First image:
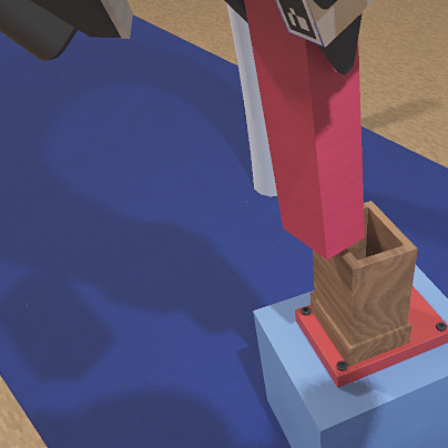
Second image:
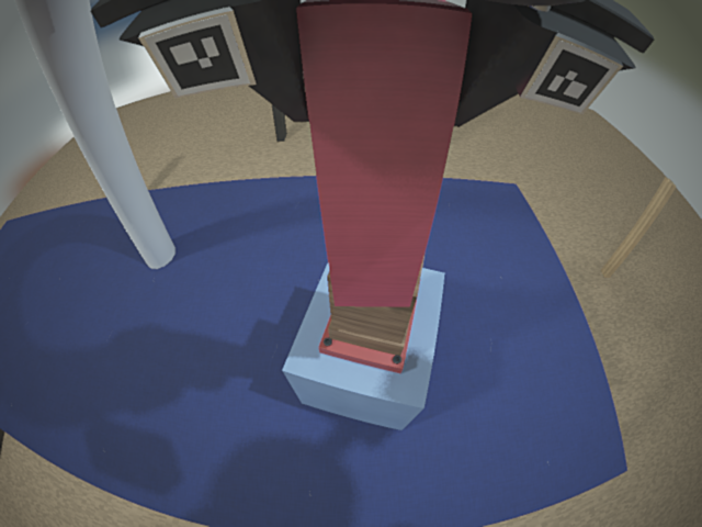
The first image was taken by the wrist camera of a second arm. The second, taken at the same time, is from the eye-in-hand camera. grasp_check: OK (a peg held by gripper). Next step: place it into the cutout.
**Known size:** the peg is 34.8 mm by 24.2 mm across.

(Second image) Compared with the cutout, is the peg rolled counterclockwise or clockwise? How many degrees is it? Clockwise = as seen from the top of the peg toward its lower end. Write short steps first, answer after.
Across its lower end, its midline runs from x=338, y=285 to x=405, y=285
Matched to the cutout, that would run from x=339, y=278 to x=405, y=293
So it's rolled about 14° counterclockwise
So: counterclockwise, 14°
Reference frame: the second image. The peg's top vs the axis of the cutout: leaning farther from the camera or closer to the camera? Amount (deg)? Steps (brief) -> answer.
If it were straight, the peg would be seen about 36° from end-on
It's seen about 32° from end-on
Its top leans 36 - 32 = 4° closer to the camera, so its lower end points farther from the camera
So: closer, 4°
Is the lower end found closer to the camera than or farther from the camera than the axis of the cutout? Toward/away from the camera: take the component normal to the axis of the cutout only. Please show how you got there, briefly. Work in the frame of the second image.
The second image: lower end at x=372, y=285, cutout at x=379, y=259
The first image: lower end at x=323, y=234, cutout at x=362, y=232
Let g be the gap along the axis, d the offset away from the second image's camera, and s the offset to the right in the second image
s ≈ -2.3 mm
In the second image it looks -13.0 mm out along the axis: 0.66 g + 0.75 d + 0.01 s = -13.0
In the first image it looks -19.8 mm across the axis (right is positive): 0.78 d + 0.62 s = -19.8
Solving: g = 7.1 mm, d = -23.6 mm
So: closer
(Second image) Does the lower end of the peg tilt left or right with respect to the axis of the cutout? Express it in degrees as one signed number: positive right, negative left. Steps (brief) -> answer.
Lower end at x=372, y=285
50 mm back along its center line: x=376, y=209
If it were straight, that would be at x=379, y=204
The difference has a component of 2.9 px left
At about 2.79 px/mm, that's 2.9 / 2.79 = 1.0 mm
Its top leans asin(1.0 / 50) = 1° that way, so its lower end points right
So: 1
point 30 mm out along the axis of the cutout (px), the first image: x=365, y=182
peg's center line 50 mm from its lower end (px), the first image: x=313, y=141
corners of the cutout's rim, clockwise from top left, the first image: x=323, y=219, x=368, y=207, x=404, y=245, x=357, y=260
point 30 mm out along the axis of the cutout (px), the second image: x=383, y=218
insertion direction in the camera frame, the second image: [0.00, 0.62, 0.78]
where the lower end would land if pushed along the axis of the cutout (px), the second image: x=371, y=294
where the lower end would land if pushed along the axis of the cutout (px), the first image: x=323, y=245
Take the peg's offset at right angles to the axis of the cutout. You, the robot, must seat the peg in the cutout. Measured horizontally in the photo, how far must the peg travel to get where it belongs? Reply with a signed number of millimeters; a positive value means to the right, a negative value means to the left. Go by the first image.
+20.4 mm
